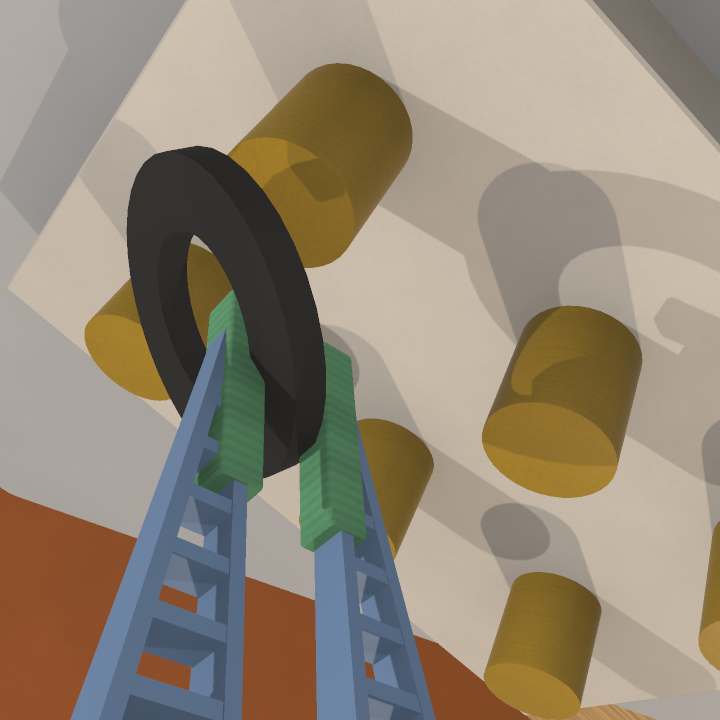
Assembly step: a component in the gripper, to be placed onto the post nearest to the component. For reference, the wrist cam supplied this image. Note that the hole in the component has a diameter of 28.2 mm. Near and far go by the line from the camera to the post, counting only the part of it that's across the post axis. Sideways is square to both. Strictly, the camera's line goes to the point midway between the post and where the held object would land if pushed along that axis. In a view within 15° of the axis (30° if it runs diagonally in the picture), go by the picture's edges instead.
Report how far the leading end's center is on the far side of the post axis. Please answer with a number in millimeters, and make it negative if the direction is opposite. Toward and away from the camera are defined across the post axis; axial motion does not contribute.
+2.0
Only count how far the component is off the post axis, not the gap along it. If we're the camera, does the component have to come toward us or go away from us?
toward us
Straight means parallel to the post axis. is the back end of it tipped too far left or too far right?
left
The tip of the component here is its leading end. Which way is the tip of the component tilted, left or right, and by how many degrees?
Right, 31.0 degrees
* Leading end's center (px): (231, 313)
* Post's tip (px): (285, 206)
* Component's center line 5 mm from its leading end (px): (202, 321)
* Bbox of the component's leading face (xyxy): [155, 146, 326, 467]
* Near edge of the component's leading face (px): (286, 224)
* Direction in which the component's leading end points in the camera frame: [0.79, -0.29, 0.54]
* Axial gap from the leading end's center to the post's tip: 24.1 mm
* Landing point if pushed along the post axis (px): (297, 227)
